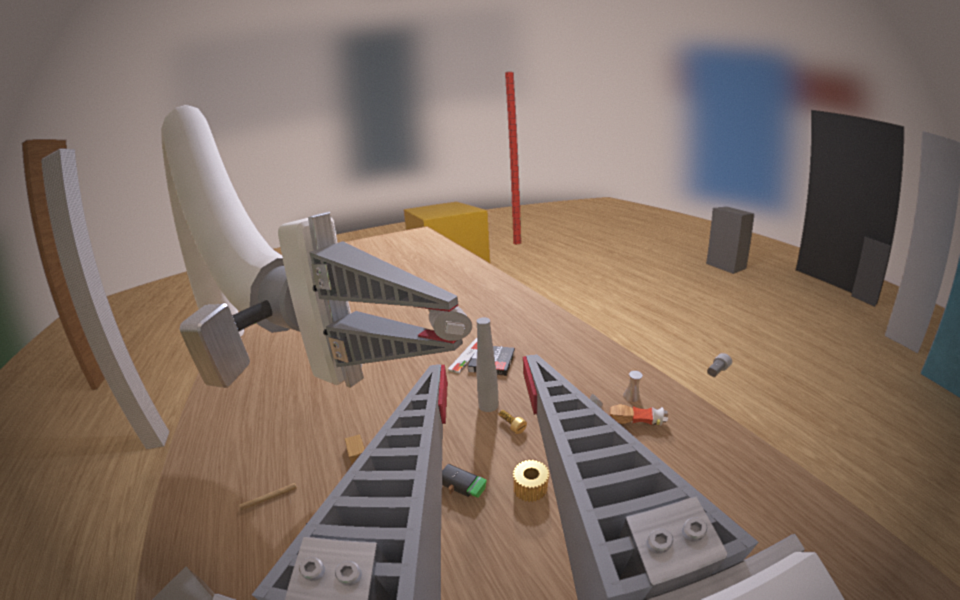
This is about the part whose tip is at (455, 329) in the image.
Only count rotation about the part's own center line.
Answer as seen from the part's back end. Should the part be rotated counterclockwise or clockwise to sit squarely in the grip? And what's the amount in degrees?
clockwise, 19°
